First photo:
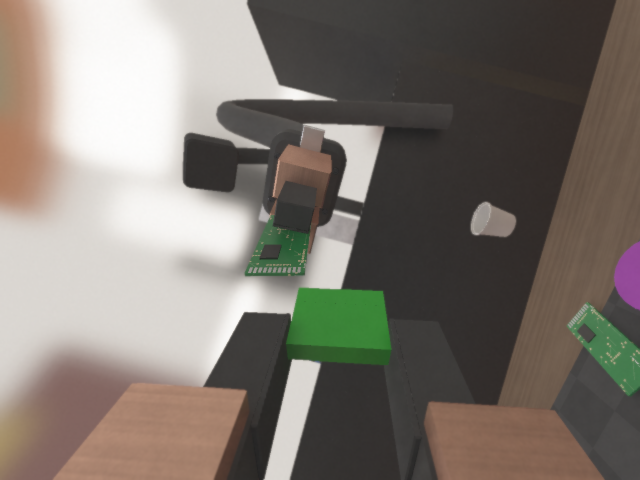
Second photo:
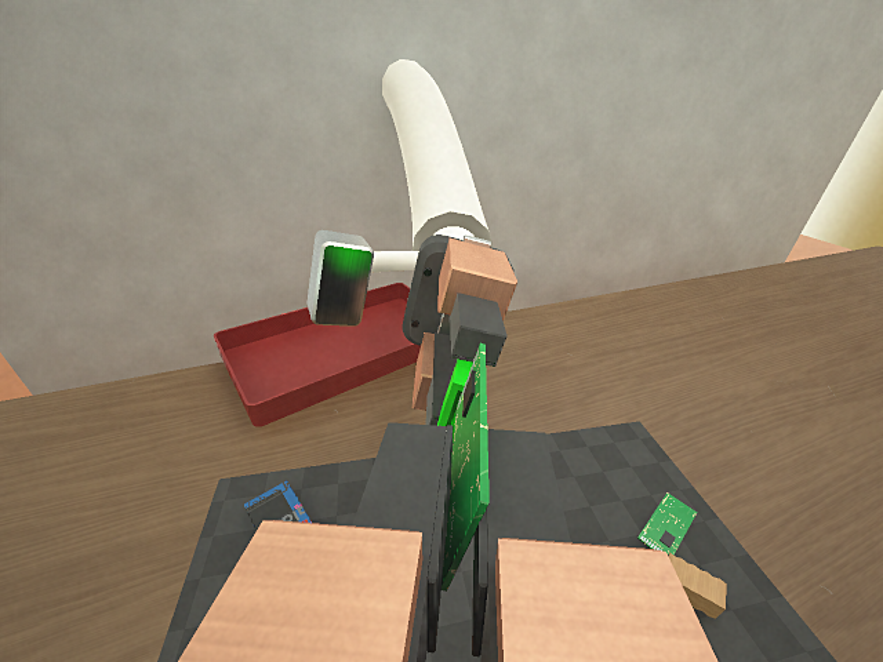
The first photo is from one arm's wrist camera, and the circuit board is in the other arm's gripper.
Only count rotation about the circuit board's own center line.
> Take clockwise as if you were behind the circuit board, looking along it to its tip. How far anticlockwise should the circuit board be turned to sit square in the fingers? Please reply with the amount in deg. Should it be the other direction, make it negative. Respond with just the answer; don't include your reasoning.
14.9
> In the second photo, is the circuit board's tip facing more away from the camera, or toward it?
away
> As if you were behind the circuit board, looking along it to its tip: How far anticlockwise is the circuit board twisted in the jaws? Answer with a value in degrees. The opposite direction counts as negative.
-14.9
